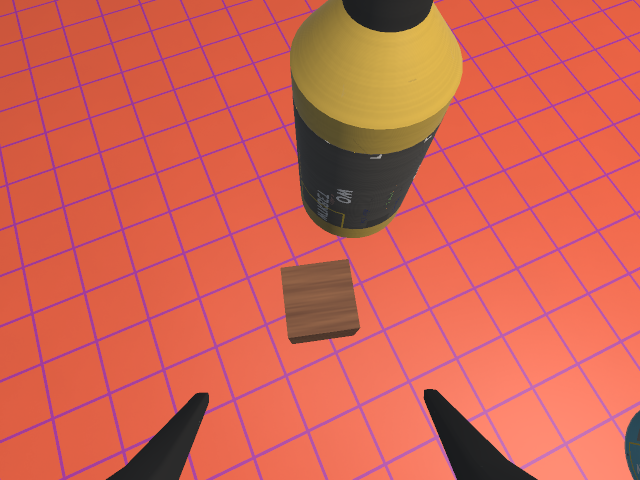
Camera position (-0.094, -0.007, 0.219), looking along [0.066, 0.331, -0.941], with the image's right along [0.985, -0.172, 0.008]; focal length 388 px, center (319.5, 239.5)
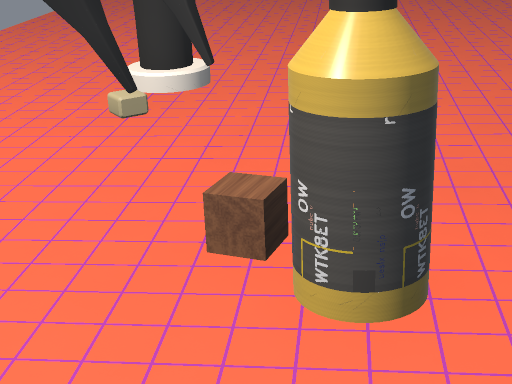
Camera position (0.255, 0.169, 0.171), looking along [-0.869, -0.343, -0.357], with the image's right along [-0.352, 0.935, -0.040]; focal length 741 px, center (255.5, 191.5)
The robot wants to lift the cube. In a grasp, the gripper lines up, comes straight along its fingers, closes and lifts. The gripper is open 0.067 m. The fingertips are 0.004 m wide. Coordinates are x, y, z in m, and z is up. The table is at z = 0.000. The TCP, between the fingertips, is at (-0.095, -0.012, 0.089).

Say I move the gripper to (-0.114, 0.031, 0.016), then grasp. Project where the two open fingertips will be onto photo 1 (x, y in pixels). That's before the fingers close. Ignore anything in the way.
(202, 309) and (331, 308)

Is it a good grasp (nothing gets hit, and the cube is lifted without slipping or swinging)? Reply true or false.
false
